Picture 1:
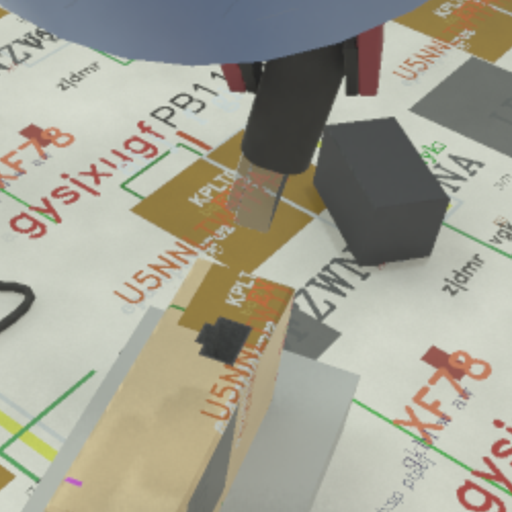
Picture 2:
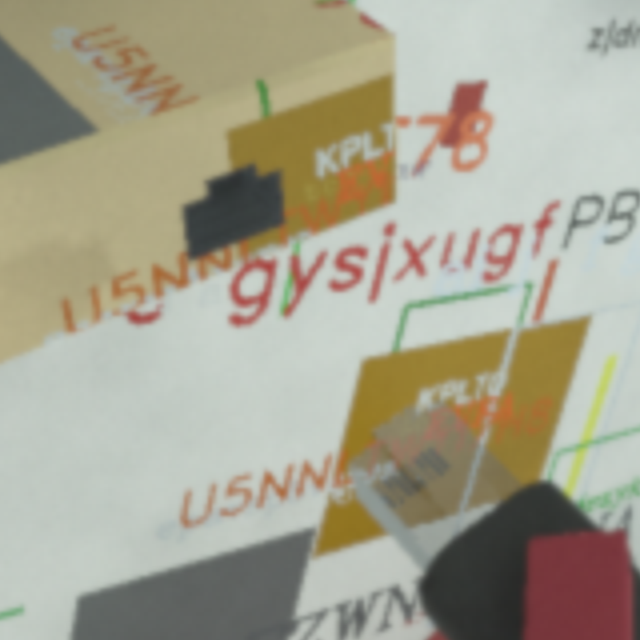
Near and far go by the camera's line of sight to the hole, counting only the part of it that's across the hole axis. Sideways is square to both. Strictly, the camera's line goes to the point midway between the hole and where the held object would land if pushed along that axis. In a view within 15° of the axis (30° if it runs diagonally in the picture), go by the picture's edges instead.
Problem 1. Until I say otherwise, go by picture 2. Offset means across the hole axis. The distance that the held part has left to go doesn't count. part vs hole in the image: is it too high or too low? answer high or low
low
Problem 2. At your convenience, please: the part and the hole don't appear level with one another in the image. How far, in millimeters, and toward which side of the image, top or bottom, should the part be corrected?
Toward the top, 6 mm
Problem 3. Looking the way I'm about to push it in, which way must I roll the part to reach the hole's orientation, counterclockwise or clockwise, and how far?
Clockwise, 10.9°.
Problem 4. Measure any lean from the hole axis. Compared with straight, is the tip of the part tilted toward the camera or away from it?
The tip is tilted 8.0° toward the camera.
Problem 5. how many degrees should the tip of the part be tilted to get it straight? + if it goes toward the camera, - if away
-8.0°
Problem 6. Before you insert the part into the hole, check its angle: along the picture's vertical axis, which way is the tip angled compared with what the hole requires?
Up
